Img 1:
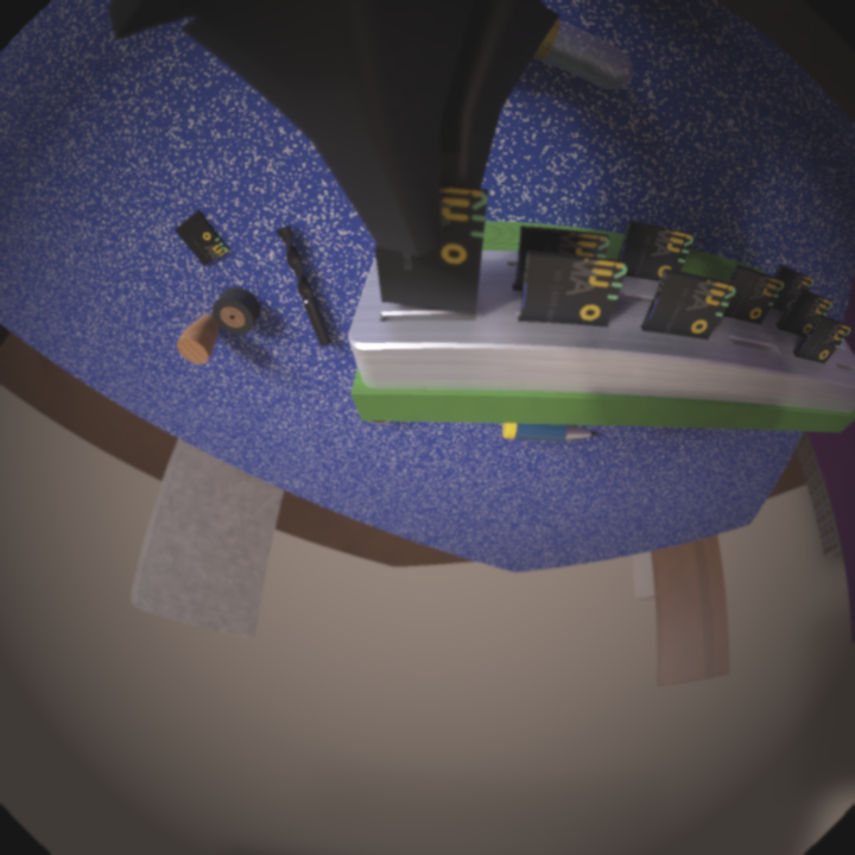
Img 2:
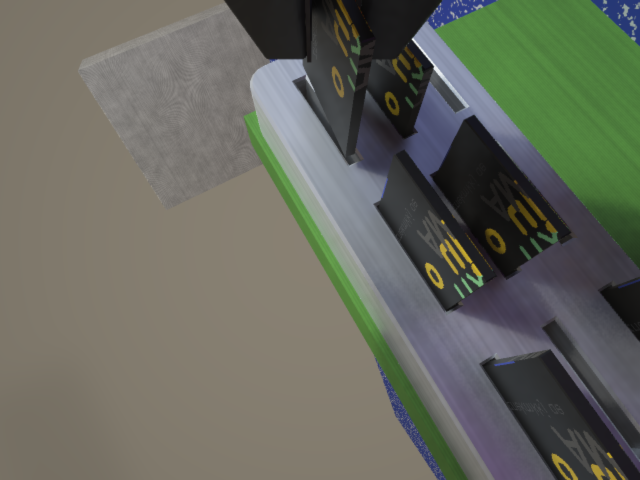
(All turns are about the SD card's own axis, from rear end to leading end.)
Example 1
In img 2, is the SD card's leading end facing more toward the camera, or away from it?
Away
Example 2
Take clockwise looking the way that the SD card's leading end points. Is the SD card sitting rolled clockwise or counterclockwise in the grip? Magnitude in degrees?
Counterclockwise, 22°
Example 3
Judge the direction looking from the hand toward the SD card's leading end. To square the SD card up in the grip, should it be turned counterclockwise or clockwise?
Clockwise
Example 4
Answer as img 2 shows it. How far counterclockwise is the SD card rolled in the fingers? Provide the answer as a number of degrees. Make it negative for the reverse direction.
22
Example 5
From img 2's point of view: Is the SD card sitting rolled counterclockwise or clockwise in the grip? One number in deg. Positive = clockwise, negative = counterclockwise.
-22
